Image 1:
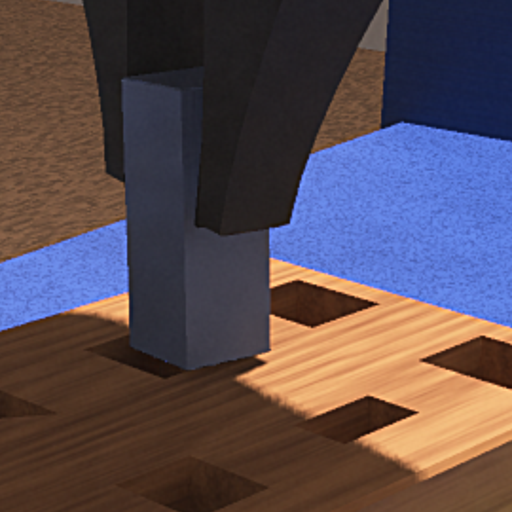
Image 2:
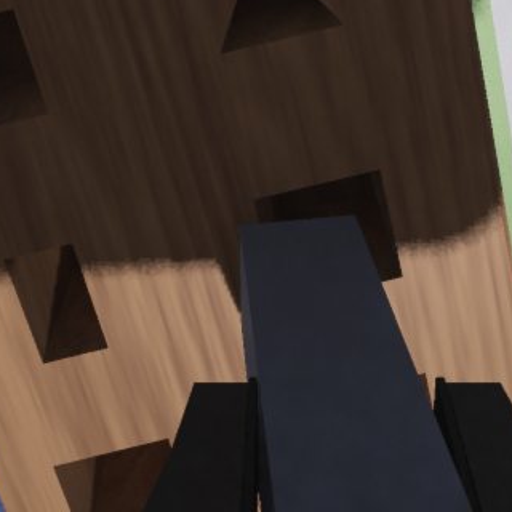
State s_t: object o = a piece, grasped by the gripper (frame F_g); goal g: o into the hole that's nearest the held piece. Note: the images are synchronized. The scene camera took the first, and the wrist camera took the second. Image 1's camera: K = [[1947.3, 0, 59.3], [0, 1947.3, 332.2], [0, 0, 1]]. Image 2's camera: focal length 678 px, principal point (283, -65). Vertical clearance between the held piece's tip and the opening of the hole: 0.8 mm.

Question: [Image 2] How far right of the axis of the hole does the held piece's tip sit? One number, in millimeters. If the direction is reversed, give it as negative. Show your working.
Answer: Tip at (297, 269), hole at (329, 239)
Gap along the axis ≈ 0.8 mm
Pushed straight in, it lands at (296, 265)
Its miss has a component of 36.9 px left
Scale that way ≈ 6.93 px/mm
Offset = 36.9 / 6.93 = 5.3 mm
Answer: -5.3
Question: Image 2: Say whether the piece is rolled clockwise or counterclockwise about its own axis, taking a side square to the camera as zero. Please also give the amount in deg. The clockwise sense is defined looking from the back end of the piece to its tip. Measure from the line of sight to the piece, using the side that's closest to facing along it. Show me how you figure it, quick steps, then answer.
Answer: Across its tip, its midline runs from (240, 275) to (353, 263)
Square to the camera, that would run from (241, 285) to (352, 254)
So it's rolled about 12° clockwise
Answer: 12° clockwise
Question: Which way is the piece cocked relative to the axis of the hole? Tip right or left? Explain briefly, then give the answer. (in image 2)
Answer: Tip at (297, 269)
30 mm back along its center line: (345, 474)
If it were straight, that would be at (323, 480)
The difference has a component of 22.4 px right
At about 9.95 px/mm, that's 22.4 / 9.95 = 2.3 mm
Its back end leans asin(2.3 / 30) = 4° that way, so its tip points left
Answer: Left
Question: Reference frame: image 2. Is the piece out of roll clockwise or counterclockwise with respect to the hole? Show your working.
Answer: Across its tip, its midline runs from (240, 275) to (353, 263)
Matched to the hole, that would run from (241, 285) to (352, 253)
So it's rolled about 13° clockwise
Answer: Clockwise
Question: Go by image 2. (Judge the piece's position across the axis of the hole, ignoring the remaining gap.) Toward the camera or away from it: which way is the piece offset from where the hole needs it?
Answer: Away
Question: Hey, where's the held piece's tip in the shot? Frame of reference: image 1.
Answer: (199, 350)
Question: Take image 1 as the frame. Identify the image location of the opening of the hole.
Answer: (162, 350)
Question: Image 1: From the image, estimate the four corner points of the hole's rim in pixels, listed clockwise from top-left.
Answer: (83, 349), (160, 324), (241, 352), (164, 379)
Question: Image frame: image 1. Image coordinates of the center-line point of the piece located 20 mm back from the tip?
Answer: (197, 230)
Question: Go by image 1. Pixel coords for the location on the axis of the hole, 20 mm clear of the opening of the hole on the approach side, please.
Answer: (165, 233)
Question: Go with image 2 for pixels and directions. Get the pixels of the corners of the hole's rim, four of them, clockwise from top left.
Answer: (253, 199), (380, 169), (403, 277), (281, 306)
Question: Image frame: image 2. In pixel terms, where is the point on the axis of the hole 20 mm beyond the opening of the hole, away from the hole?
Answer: (353, 354)
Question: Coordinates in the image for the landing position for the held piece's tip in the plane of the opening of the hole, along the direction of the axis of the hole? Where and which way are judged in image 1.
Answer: (199, 355)
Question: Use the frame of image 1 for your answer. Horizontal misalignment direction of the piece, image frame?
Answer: right
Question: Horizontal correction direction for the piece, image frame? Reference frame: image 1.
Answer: left
